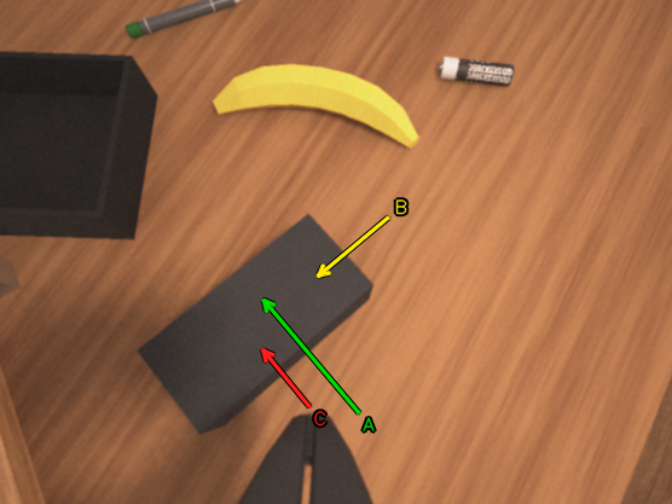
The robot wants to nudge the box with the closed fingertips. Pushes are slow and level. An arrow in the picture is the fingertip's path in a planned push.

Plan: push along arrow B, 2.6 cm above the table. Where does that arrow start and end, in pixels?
From (388, 217) to (318, 275)

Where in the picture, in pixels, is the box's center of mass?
(265, 322)

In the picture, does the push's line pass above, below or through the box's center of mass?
Through it

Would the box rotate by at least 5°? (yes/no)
no
